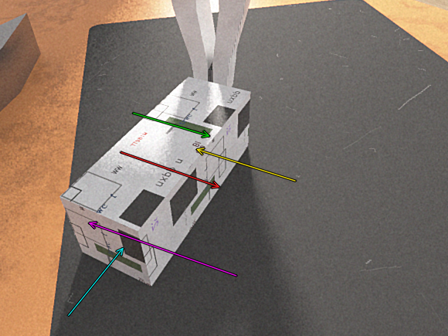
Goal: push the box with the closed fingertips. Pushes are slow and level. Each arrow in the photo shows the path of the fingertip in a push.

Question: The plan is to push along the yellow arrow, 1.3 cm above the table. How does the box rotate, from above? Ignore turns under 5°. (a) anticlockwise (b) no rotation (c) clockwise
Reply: a
